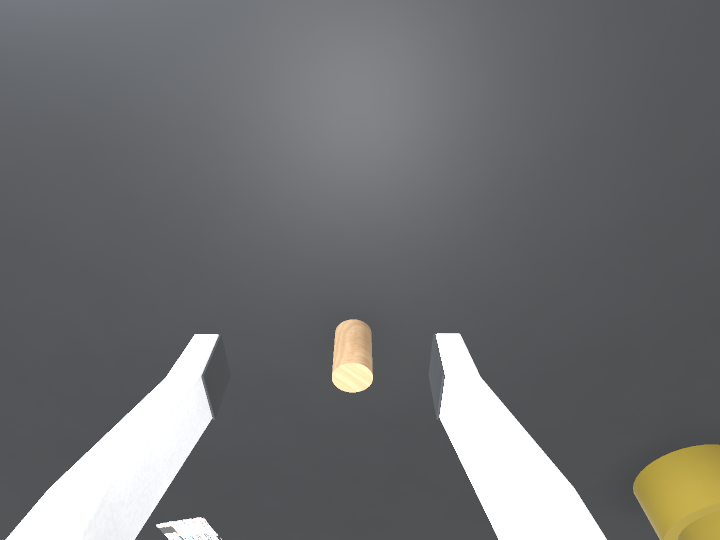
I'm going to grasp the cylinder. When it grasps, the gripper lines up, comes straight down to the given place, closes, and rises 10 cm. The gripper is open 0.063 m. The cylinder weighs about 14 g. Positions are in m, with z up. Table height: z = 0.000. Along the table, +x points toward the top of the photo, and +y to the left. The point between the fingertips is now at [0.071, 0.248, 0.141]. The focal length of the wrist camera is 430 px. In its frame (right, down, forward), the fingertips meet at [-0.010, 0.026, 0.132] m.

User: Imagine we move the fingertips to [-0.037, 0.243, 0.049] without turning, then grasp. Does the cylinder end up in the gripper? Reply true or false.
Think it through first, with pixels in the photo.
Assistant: Open fingertips: [302, 382] and [403, 382]
Their height above the table: 0.049 m
Way in: clear.
Between the pads: nothing. They close 0.006 m short of it.
Answer: false

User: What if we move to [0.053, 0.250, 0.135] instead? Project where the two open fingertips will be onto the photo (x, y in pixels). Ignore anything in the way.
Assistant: [234, 383] and [419, 383]

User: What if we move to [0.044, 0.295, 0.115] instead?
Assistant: [134, 361] and [295, 361]
